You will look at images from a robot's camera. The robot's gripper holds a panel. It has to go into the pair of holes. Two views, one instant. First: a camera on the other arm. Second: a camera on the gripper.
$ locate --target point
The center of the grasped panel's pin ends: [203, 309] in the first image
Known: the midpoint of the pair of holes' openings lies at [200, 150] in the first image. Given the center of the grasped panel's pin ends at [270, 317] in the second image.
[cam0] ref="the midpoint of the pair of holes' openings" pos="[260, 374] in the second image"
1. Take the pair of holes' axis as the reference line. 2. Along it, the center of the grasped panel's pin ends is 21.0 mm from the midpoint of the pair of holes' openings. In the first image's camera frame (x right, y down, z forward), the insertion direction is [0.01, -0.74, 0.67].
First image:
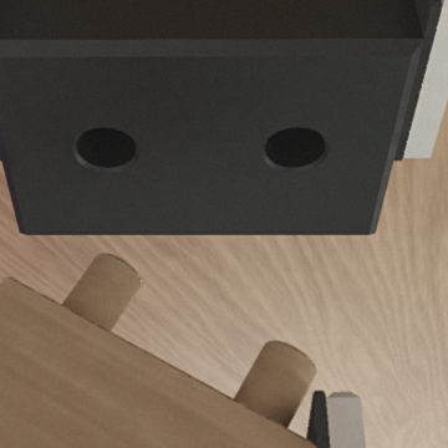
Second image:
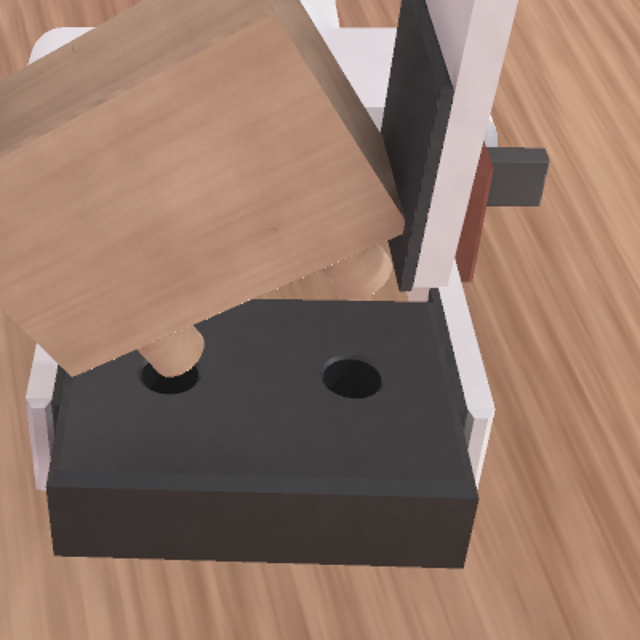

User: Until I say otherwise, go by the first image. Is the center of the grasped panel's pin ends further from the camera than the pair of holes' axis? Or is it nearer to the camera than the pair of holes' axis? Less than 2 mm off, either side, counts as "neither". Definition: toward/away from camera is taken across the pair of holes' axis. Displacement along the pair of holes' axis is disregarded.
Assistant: Further
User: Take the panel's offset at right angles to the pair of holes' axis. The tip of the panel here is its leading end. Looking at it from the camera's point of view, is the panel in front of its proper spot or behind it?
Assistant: behind
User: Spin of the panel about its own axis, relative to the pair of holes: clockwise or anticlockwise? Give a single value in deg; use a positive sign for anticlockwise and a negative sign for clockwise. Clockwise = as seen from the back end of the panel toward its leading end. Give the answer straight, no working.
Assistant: 2
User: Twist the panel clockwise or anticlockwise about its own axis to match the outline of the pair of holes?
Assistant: Clockwise
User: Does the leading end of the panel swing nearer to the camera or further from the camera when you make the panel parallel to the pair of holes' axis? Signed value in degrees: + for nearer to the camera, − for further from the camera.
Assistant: -8
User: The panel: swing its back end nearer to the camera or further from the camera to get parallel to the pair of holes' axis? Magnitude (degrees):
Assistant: Nearer, 8°
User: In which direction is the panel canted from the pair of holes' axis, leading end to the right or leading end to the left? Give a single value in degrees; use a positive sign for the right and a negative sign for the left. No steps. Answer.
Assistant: 30
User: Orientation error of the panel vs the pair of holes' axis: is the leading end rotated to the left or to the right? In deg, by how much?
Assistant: Right, 30°
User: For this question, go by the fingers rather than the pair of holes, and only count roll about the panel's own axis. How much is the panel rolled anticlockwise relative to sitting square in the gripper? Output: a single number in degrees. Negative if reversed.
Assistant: 0
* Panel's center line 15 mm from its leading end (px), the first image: [148, 397]
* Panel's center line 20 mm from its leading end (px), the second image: [197, 226]
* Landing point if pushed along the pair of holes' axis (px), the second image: [264, 425]
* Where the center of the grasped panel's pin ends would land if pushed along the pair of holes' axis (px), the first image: [202, 197]
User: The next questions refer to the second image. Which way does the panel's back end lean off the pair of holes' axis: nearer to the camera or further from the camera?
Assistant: Nearer
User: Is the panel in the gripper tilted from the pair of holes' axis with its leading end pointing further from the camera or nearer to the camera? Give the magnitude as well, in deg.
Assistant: Further, 10°
